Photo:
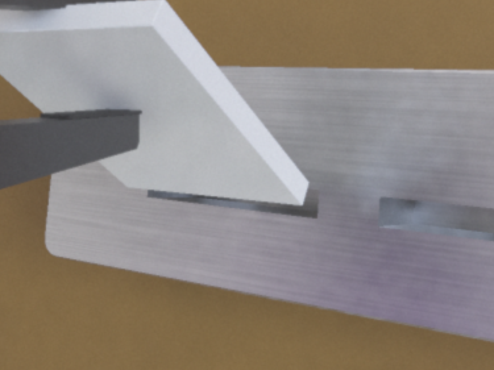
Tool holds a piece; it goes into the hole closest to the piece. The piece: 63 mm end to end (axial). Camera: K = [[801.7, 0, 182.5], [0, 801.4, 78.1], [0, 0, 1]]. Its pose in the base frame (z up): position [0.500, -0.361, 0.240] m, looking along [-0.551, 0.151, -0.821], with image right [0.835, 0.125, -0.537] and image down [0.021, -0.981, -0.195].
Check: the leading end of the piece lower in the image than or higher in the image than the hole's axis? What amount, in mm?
Higher, 1.9 mm
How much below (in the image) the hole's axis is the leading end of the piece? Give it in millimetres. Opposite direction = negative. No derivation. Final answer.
-1.9
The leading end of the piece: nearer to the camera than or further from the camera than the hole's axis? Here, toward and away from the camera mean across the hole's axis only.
Nearer
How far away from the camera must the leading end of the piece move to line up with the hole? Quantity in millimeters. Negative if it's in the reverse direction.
4.6
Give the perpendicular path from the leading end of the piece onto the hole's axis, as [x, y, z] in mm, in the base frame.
[-4.4, -2.3, -0.2]
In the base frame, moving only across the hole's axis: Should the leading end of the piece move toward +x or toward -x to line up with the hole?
-x
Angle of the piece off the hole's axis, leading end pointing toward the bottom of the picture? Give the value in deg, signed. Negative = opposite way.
27
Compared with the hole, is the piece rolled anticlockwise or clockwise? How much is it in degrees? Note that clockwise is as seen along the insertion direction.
0°
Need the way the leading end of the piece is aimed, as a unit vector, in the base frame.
[0.03, -0.38, -0.92]
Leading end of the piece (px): (212, 185)
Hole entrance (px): (227, 193)
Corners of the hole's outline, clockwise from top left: (149, 172), (319, 190), (317, 218), (147, 197)
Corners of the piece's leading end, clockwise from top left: (135, 168), (308, 183), (302, 205), (127, 187)
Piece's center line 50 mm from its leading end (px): (90, 59)
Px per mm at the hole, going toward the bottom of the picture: 4.1
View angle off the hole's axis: 30°
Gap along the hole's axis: 15.1 mm
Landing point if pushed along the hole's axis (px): (244, 186)
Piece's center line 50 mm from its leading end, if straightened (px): (66, 181)
